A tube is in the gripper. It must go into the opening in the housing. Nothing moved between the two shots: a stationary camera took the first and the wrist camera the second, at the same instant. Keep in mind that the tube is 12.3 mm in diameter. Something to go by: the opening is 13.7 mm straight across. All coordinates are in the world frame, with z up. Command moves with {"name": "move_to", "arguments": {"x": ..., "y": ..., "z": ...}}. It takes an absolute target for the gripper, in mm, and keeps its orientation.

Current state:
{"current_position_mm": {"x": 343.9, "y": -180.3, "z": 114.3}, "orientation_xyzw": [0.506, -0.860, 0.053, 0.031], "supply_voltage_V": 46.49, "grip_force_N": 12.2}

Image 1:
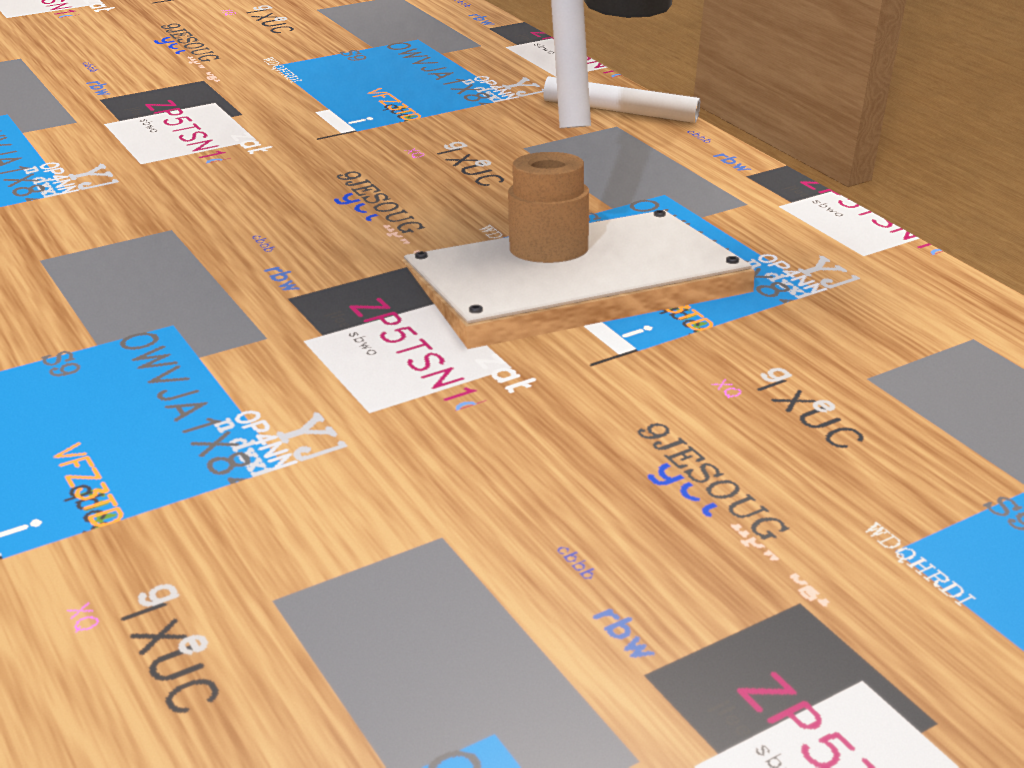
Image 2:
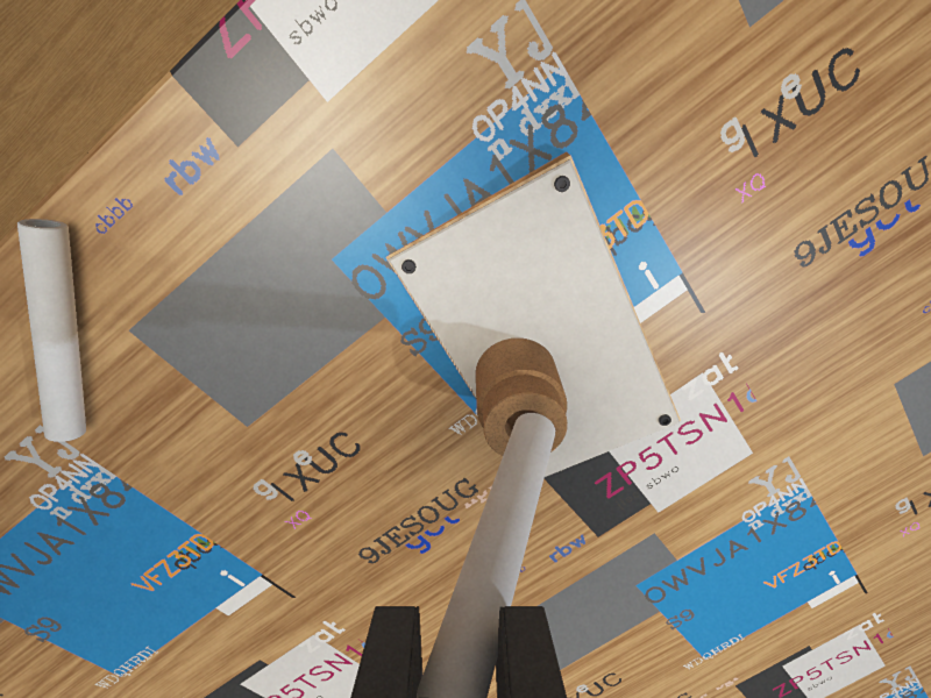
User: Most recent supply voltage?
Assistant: 46.49 V
